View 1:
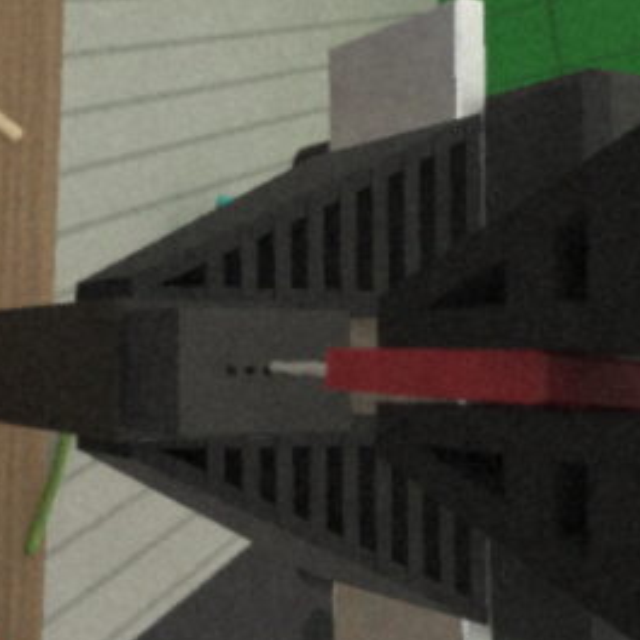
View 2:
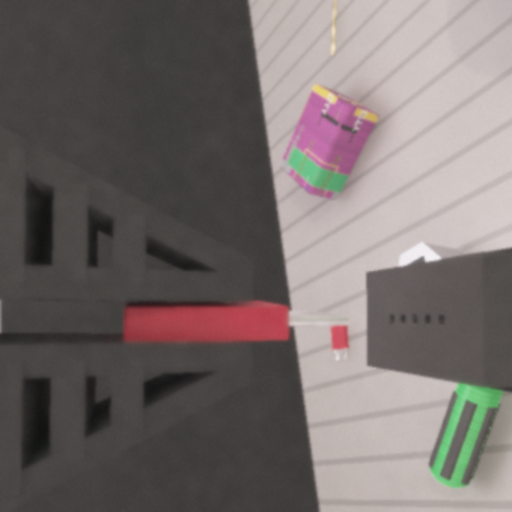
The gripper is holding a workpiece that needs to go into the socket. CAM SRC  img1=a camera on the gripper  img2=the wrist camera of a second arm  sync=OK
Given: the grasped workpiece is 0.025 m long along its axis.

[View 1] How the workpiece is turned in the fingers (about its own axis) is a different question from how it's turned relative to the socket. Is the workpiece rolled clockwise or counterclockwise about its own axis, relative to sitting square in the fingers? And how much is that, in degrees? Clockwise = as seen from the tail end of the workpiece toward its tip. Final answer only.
3° clockwise

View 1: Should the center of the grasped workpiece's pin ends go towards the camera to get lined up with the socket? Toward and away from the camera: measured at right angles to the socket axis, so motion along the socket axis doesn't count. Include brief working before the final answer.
View 1: tip at x=317, y=370, socket at x=268, y=370
View 2: tip at x=329, y=317, socket at x=414, y=319
Let g be the gap along the axis, d the offset away from view 1's camera, and s the offset downward in view 1
s ≈ -0.1 mm
In view 1 it looks 4.2 mm out along the axis: 0.71 g + 0.7 d = 4.2
In view 2 it looks 9.9 mm out along the axis: 0.84 g - 0.55 d + 0.01 s = 9.9
Solving: g = 9.4 mm, d = -3.6 mm
So: No

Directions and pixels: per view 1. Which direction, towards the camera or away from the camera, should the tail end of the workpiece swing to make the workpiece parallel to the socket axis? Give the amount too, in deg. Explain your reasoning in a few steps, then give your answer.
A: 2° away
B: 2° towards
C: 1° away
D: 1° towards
If it were straight, the workpiece would be seen about 48° from end-on
It's seen about 46° from end-on
Its tail end leans 48 - 46 = 2° towards the camera, so its tip points away from the camera
So: A

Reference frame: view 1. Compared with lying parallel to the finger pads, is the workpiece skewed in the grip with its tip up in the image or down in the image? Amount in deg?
1° up
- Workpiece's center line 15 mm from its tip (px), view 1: x=473, y=378
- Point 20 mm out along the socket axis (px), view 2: x=255, y=318
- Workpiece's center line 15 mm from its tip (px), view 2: x=209, y=318
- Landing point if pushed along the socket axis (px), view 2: x=397, y=317
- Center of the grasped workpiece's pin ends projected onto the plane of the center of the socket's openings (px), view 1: x=241, y=369
